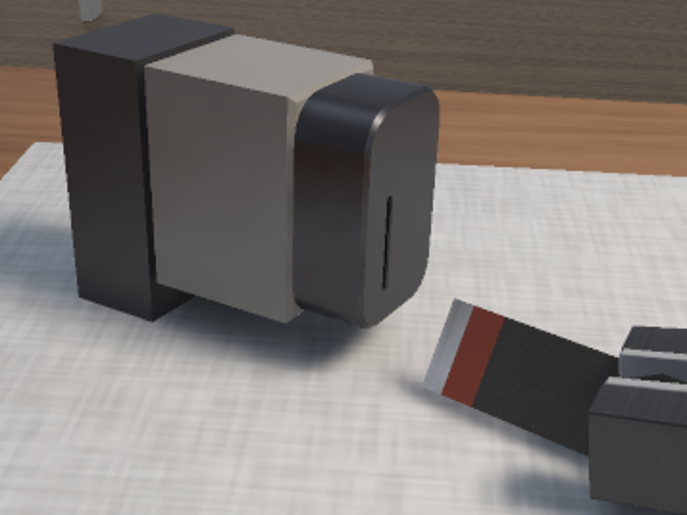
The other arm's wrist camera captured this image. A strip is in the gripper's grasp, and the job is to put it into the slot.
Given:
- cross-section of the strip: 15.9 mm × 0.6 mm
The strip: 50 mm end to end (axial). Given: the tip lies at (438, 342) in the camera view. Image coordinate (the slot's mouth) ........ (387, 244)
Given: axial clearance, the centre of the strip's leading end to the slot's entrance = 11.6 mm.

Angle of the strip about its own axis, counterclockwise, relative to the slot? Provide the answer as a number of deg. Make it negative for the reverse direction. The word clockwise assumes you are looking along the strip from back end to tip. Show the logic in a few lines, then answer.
Across its tip, its midline runs from (422, 386) to (454, 298)
Matched to the slot, that would run from (435, 382) to (442, 300)
So it's rolled about 30° clockwise
Final answer: -30
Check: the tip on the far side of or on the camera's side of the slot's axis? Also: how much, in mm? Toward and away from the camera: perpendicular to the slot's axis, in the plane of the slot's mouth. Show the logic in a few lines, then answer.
Tip at (438, 342), slot at (387, 244)
Gap along the axis ≈ 11.6 mm
Pushed straight in, it lands at (378, 324)
Its miss has a component of 13.9 px away from the camera
Scale that way ≈ 2.44 px/mm
Offset = 13.9 / 2.44 = 5.7 mm
Final answer: far side, 5.7 mm
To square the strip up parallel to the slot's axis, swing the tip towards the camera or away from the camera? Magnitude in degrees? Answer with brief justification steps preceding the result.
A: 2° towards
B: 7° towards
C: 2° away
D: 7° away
Tip at (438, 342)
20 mm back along its center line: (541, 383)
If it were straight, that would be at (549, 376)
The difference has a component of 4.4 px towards the camera
At about 1.69 px/mm, that's 4.4 / 1.69 = 2.6 mm
Its back end leans asin(2.6 / 20) = 7° that way, so its tip points away from the camera
Final answer: B
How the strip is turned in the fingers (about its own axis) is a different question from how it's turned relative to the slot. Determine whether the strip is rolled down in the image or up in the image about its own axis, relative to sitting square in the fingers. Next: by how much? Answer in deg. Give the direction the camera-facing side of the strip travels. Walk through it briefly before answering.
Across its tip, its midline runs from (422, 386) to (454, 298)
Square in the fingers, that would run from (435, 382) to (441, 300)
So it's rolled about 30° up in the image
Final answer: up, 30°
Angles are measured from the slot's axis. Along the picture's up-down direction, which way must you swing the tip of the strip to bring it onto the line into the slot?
Downward
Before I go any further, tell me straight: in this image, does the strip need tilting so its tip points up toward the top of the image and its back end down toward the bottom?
No
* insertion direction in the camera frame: [-0.86, -0.30, 0.42]
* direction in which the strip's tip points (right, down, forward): [-0.78, -0.35, 0.53]
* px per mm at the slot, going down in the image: 6.0
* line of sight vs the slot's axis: 65°
